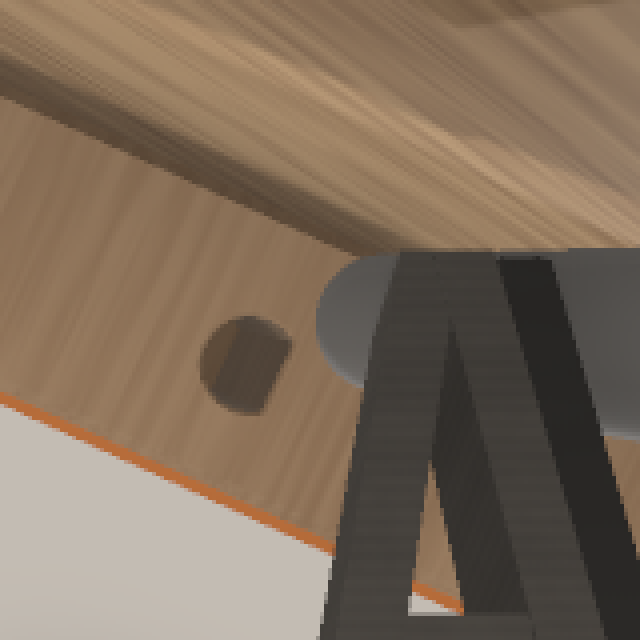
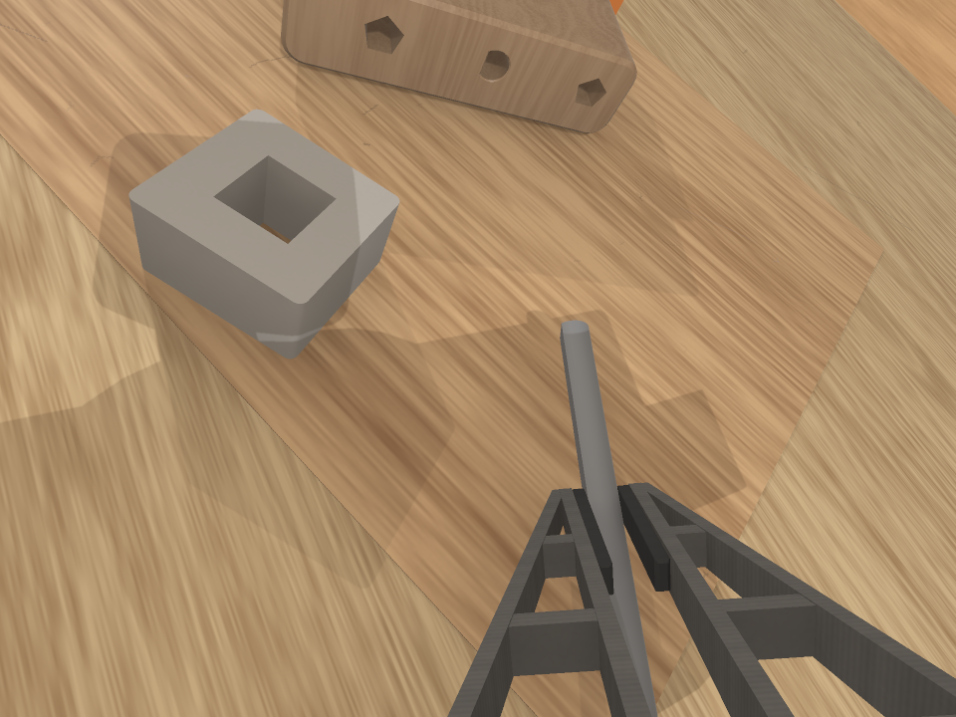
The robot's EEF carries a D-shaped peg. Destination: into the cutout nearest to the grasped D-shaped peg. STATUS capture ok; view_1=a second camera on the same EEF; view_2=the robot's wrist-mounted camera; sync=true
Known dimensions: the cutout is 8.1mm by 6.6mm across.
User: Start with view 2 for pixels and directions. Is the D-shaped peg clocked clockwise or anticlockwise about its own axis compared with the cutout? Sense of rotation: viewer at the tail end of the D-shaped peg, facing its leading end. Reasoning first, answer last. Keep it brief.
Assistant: Across its leading end, its midline runs from x=556, y=330 to x=584, y=328
Matched to the cutout, that would run from x=558, y=327 to x=583, y=331
So it's rolled about 24° anticlockwise
Final answer: Anticlockwise
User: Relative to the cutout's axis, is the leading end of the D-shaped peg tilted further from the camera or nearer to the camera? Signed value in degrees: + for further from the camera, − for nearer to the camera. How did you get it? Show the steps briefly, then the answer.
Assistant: Leading end at x=570, y=329
50 mm back along its center line: x=613, y=600
If it were straight, that would be at x=631, y=598
The difference has a component of 0.2 px further from the camera
At about 0.62 px/mm, that's 0.2 / 0.62 = 0.3 mm
Its tail end leans asin(0.3 / 50) = 0° that way
Final answer: 0
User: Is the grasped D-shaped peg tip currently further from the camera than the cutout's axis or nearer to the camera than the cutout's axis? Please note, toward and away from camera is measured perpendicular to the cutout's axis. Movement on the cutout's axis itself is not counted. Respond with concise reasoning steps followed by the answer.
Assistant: Leading end at x=570, y=329, cutout at x=493, y=66
Gap along the axis ≈ 76.9 mm
Pushed straight in, it lands at x=515, y=85
Its miss has a component of 24.0 px further from the camera
Scale that way ≈ 3.43 px/mm
Offset = 24.0 / 3.43 = 7.0 mm
Final answer: Further
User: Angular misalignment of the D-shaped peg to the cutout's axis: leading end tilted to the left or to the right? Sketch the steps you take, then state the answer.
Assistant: Leading end at x=570, y=329
50 mm back along its center line: x=613, y=600
If it were straight, that would be at x=631, y=598
The difference has a component of 18.1 px to the left
At about 6.44 px/mm, that's 18.1 / 6.44 = 2.8 mm
Its tail end leans asin(2.8 / 50) = 3° that way, so its leading end points to the right
Final answer: Right
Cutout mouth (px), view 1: x=250, y=364
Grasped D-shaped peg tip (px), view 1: x=383, y=323
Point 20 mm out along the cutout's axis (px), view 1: x=292, y=378
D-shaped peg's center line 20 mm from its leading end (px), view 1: x=509, y=333
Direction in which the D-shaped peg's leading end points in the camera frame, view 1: [-0.02, 0.00, 1.00]
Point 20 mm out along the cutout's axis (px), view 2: x=504, y=118
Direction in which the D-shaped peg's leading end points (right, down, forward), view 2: [-0.06, -0.88, 0.48]
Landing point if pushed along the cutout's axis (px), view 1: x=187, y=290
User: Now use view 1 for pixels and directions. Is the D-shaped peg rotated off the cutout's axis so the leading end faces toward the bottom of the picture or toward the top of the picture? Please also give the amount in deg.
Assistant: 1° down
